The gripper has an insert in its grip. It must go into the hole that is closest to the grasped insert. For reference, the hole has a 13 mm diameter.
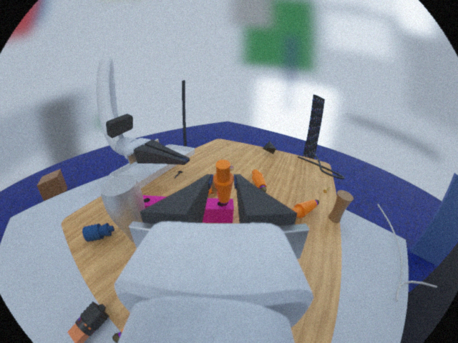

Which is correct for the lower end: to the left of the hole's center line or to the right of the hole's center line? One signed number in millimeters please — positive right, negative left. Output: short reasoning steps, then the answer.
Lower end at [224, 204], hole at [221, 203]
Gap along the axis ≈ 1.9 mm
Pushed straight in, it lands at [224, 205]
Its miss has a component of 2.8 px right
Scale that way ≈ 0.67 px/mm
Offset = 2.8 / 0.67 = 4.2 mm
=> 4.2

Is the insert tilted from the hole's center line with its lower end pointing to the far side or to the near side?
Far side

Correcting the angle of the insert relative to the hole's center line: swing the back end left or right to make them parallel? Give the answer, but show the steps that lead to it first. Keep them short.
Lower end at [224, 204]
50 mm back along its center line: [223, 181]
If it were straight, that would be at [225, 174]
The difference has a component of 1.5 px left
At about 0.79 px/mm, that's 1.5 / 0.79 = 1.9 mm
Its back end leans asin(1.9 / 50) = 2° that way, so its lower end points right
=> Right

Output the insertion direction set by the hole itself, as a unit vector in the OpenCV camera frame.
[-0.04, 0.88, 0.47]

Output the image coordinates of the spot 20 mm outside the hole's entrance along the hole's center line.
[221, 192]

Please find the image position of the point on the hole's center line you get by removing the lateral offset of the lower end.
[221, 202]
